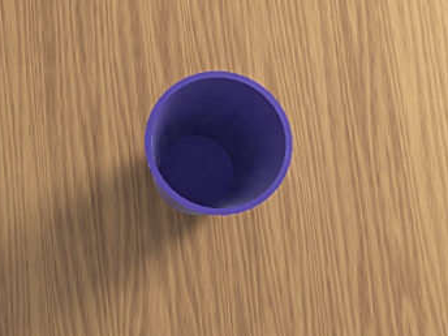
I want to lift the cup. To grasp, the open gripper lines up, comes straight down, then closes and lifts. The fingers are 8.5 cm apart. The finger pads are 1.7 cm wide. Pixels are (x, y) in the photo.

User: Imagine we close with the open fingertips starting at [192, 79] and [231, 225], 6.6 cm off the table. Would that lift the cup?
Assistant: Yes
